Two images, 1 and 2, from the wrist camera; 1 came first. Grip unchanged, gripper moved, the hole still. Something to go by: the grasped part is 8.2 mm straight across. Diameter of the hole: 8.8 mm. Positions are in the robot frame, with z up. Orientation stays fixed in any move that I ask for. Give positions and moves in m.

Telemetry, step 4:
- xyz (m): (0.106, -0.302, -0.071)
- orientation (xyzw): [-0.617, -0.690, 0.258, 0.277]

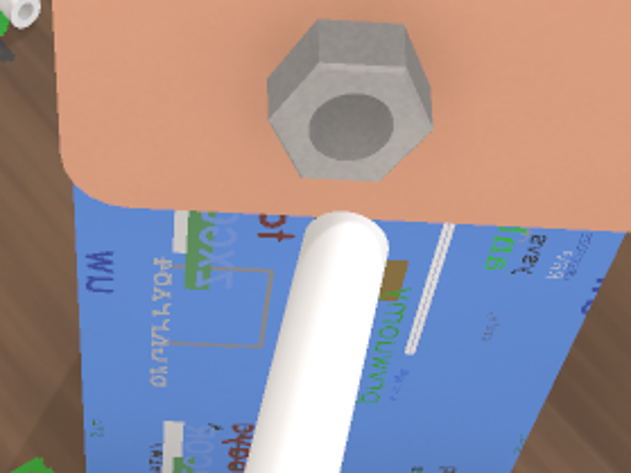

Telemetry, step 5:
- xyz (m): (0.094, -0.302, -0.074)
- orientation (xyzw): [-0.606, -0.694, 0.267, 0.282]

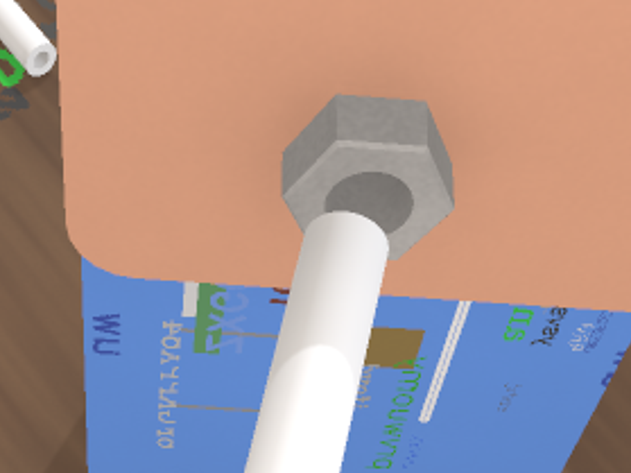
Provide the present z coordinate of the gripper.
-0.074 m
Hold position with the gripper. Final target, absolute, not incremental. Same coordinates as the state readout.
(0.094, -0.302, -0.074)
